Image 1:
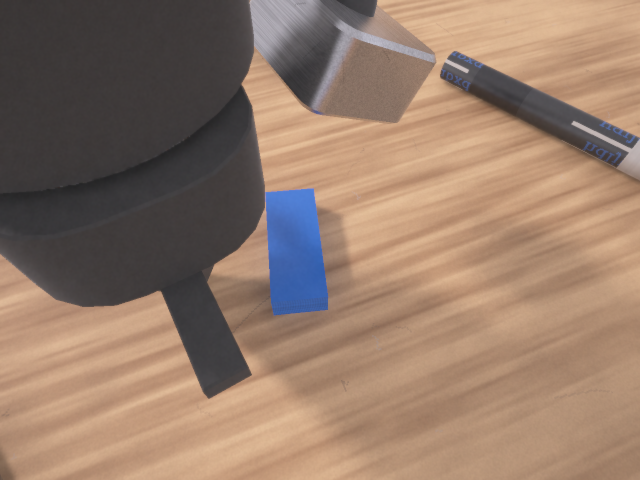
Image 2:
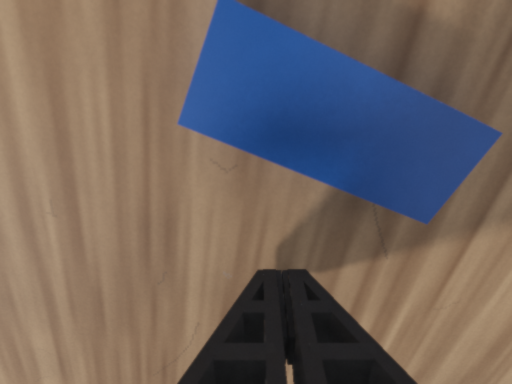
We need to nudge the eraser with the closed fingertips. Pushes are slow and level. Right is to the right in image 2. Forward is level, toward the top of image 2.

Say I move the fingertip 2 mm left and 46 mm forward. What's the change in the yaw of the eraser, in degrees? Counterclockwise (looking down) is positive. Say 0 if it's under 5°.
-18
